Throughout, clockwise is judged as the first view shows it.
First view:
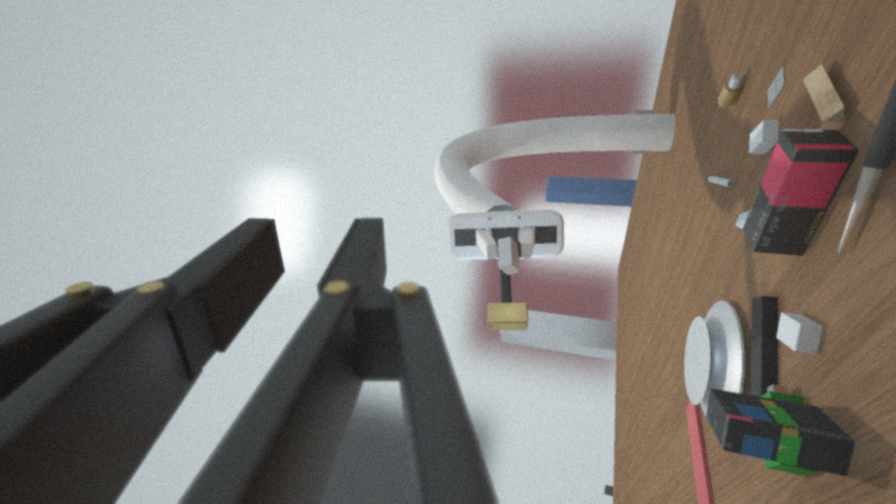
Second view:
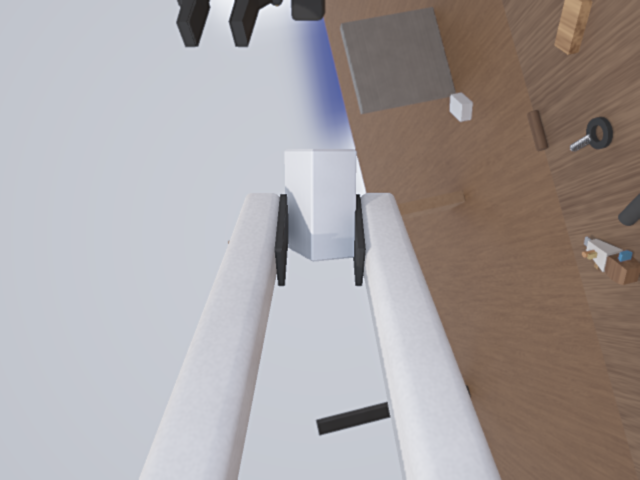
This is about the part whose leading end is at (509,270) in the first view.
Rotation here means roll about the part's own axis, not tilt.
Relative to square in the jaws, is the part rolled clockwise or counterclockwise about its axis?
counterclockwise
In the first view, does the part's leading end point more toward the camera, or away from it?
toward
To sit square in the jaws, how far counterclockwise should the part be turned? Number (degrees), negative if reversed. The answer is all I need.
-24
